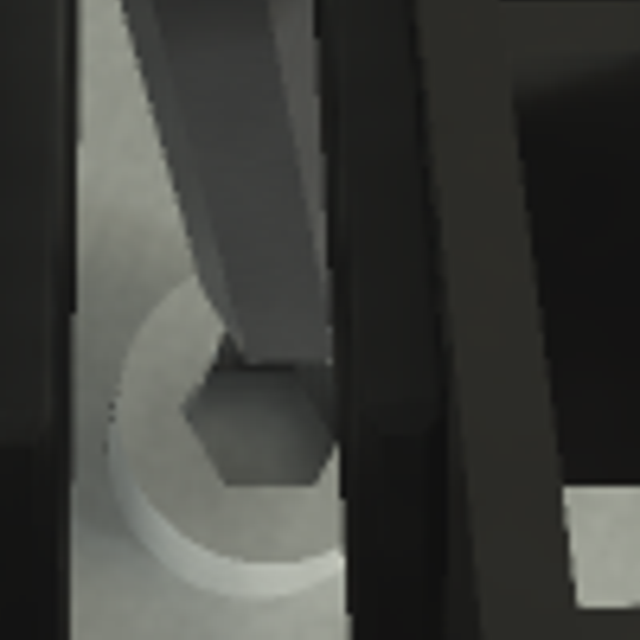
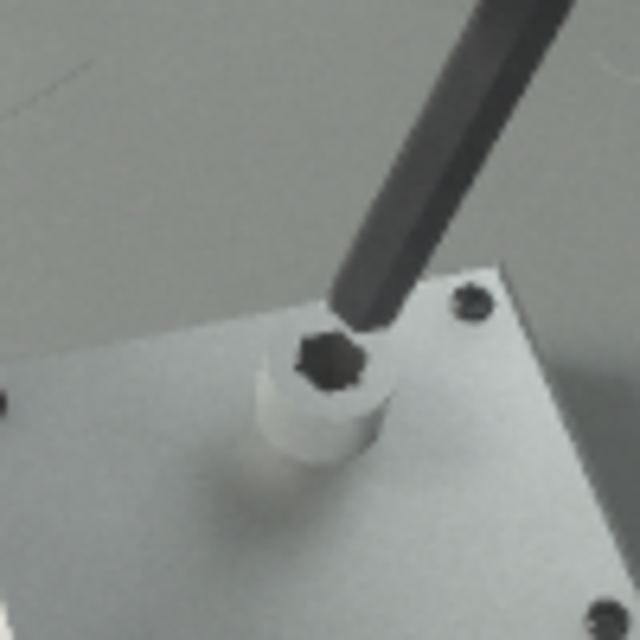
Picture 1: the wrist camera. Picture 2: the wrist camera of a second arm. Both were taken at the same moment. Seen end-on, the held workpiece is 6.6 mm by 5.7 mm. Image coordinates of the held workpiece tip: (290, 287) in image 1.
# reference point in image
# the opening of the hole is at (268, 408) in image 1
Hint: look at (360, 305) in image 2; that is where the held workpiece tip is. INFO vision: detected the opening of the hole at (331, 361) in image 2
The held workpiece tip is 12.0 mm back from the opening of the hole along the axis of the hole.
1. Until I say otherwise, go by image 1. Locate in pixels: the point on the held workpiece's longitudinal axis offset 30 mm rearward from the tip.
(237, 41)
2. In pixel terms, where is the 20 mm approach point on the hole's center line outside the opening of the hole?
(313, 295)
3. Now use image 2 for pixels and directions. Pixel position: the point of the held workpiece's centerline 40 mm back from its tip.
(520, 12)
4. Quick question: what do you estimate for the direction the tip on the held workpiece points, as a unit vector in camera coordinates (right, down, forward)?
[-0.21, 0.55, 0.81]
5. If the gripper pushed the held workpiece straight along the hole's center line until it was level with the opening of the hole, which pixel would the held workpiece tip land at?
(340, 380)
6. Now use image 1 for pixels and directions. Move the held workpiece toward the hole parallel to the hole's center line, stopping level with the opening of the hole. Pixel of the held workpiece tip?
(264, 354)
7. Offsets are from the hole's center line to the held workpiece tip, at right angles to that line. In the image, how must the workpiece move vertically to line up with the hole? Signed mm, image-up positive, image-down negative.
-2.1 mm
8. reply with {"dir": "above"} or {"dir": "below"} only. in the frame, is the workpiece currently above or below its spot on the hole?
{"dir": "above"}
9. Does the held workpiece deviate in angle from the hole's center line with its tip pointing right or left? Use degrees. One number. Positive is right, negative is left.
8.0
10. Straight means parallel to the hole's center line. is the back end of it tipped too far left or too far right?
left
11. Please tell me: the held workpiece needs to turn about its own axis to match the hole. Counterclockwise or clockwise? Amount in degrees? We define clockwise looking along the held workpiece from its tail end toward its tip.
0.0°
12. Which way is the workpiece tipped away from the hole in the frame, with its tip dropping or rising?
dropping
